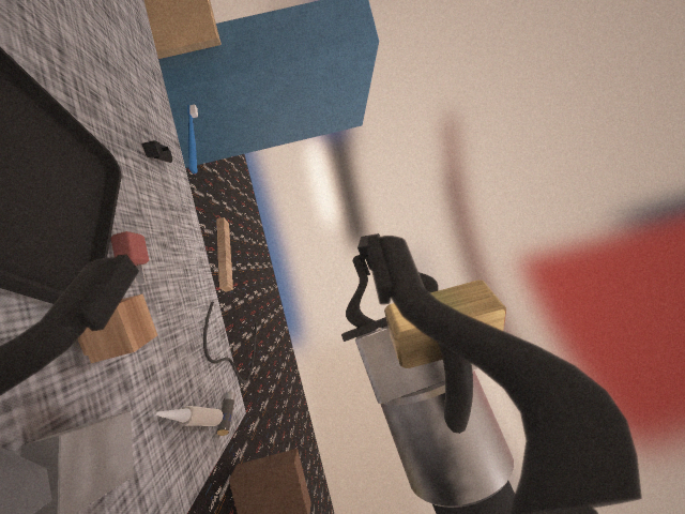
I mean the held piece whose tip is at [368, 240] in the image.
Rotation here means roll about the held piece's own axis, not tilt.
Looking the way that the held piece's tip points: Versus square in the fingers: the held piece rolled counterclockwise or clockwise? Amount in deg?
Counterclockwise, 22.4°

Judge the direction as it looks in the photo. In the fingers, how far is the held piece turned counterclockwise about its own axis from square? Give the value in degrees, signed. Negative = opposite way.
-22.4
